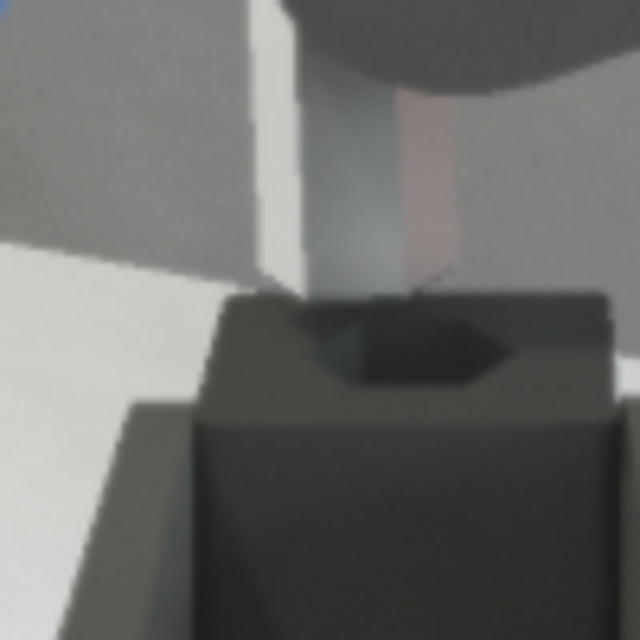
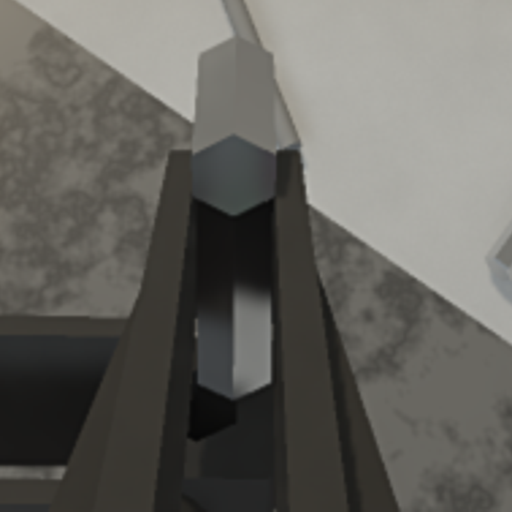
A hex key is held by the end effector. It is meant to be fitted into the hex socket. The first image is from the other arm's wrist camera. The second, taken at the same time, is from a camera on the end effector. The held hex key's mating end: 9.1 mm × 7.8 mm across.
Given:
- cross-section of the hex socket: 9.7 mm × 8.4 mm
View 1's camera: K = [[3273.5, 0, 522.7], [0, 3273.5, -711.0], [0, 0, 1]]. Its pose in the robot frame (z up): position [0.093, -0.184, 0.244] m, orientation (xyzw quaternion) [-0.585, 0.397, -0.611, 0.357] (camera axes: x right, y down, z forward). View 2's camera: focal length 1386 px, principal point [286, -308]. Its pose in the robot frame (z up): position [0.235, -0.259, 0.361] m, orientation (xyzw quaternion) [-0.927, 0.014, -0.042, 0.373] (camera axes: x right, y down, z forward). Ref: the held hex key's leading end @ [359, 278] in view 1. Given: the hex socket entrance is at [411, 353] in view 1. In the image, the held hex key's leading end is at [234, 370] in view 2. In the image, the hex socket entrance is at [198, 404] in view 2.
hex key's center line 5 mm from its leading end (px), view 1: [355, 170]
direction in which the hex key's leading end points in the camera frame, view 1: [0.04, 1.00, 0.05]
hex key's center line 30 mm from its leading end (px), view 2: [235, 136]
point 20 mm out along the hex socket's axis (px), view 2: [200, 255]
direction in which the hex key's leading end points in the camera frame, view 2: [-0.02, 0.95, 0.31]
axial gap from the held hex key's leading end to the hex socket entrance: 2 mm
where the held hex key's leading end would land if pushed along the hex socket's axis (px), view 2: [233, 385]
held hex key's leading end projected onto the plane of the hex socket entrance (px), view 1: [360, 324]
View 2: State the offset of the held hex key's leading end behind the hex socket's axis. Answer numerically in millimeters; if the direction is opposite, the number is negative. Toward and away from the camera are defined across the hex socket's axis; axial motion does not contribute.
2
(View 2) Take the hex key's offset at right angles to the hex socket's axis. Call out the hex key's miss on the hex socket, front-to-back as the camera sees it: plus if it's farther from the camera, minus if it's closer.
+2 mm
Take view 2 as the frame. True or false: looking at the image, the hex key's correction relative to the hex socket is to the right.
False
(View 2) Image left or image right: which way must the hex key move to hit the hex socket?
Image left
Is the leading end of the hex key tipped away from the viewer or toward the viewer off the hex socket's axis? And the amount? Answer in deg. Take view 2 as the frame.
toward, 2°
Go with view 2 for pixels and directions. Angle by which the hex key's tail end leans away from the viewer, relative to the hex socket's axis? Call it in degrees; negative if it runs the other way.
2
